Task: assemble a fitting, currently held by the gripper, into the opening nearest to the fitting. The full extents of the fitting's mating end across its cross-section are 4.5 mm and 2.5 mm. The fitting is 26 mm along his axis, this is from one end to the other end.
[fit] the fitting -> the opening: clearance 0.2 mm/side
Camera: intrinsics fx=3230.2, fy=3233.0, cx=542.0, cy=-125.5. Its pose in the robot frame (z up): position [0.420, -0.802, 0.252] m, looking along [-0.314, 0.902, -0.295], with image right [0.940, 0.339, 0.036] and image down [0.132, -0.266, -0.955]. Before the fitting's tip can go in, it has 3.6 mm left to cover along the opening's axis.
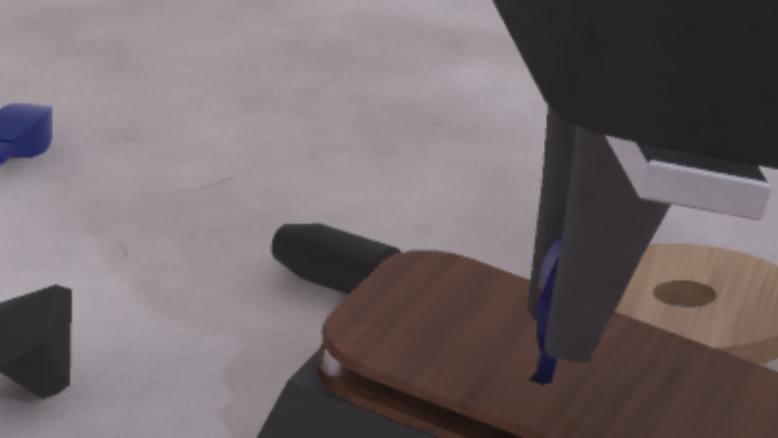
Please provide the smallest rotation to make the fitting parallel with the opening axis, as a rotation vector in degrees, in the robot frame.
[0, 0, 0]
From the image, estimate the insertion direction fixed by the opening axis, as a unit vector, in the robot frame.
[-0.19, 0.00, -0.98]
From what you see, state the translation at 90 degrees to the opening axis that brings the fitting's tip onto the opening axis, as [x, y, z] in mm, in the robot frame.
[-1.7, 5.7, 0.3]
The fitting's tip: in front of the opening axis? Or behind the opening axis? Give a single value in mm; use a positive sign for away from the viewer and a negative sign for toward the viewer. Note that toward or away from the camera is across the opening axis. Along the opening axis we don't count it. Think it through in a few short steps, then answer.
Tip at (543, 375), opening at (541, 376)
Gap along the axis ≈ 3.6 mm
Pushed straight in, it lands at (539, 394)
Its miss has a component of 17.8 px toward the viewer
Scale that way ≈ 3.0 px/mm
Offset = 17.8 / 3.0 = 5.9 mm
So: -5.9
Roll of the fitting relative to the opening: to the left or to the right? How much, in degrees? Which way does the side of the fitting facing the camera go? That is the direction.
Can't tell exactly from this view: somewhere between 16° right and 49° right. I'd look again from closer, or from another side.
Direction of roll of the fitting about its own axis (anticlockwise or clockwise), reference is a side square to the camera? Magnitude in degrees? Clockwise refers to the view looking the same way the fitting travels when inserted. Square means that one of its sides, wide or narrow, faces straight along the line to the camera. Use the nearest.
Can't tell exactly from this view: somewhere between 1° anticlockwise and 34° anticlockwise. I'd look again from closer, or from another side.
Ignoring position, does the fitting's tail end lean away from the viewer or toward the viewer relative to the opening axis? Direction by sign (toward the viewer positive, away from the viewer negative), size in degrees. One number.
0
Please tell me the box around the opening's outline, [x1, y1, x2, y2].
[528, 368, 554, 385]
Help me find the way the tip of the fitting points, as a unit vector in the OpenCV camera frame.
[-0.21, 0.91, 0.35]
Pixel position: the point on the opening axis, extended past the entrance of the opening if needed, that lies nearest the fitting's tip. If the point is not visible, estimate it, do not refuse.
(545, 358)
